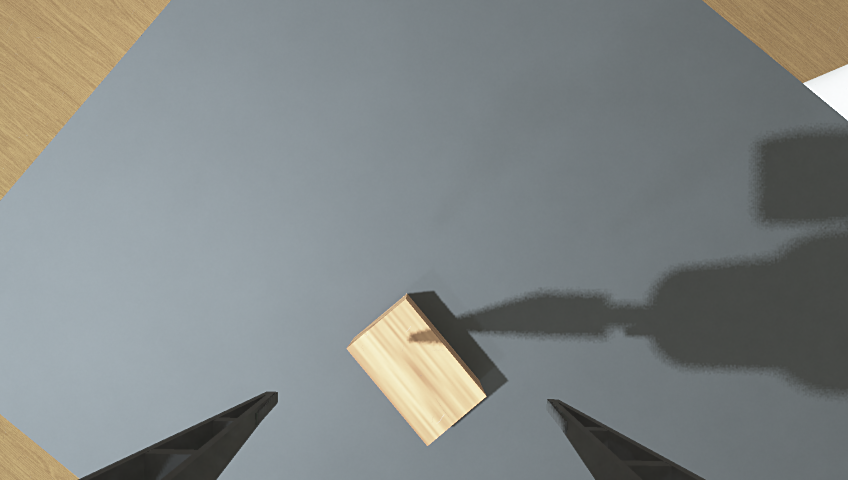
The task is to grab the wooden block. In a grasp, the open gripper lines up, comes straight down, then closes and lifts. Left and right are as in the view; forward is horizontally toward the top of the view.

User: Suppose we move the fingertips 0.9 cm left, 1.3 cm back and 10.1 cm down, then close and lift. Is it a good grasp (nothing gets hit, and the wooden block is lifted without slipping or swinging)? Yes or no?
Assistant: Yes

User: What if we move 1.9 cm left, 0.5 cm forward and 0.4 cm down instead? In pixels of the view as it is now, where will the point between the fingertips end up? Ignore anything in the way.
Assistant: (367, 385)

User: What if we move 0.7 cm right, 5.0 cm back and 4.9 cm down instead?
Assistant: (426, 457)
